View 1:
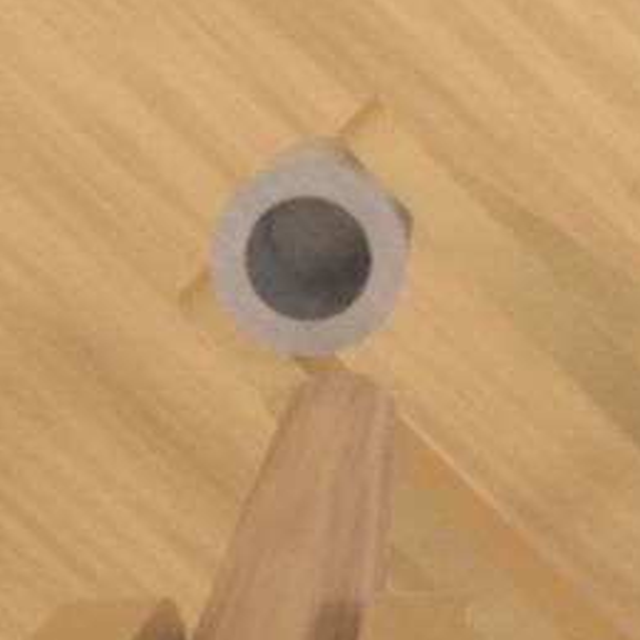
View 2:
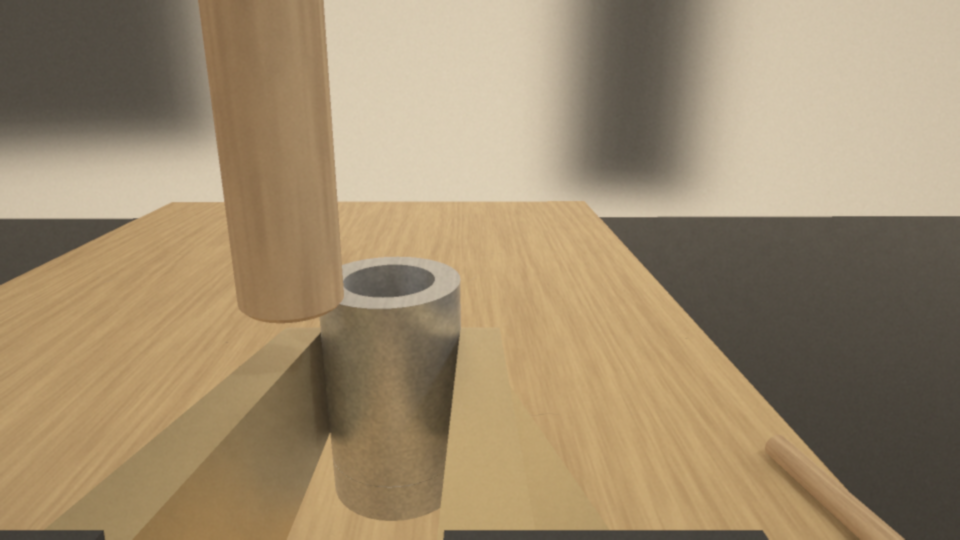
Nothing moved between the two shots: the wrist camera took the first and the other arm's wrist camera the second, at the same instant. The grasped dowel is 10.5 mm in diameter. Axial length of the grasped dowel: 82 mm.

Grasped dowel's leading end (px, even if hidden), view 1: [342, 425]
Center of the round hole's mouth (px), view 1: [308, 259]
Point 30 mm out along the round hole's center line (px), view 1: [271, 324]
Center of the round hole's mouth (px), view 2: [389, 280]
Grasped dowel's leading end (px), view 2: [292, 304]
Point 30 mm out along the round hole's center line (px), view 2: [375, 14]
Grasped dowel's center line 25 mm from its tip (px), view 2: [267, 46]
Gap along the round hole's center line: 2 mm
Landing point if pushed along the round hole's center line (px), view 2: [294, 322]
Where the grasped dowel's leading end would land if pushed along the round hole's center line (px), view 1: [343, 419]
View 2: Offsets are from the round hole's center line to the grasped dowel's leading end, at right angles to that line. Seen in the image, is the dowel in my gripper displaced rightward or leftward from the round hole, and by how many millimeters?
Leftward, 11 mm
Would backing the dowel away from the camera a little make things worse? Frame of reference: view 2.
No
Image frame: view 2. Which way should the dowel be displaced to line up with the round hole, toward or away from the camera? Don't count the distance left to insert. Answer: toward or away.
away
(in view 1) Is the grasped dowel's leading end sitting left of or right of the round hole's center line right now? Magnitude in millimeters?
Right, 3 mm
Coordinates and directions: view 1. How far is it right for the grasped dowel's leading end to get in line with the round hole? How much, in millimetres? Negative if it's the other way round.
-3
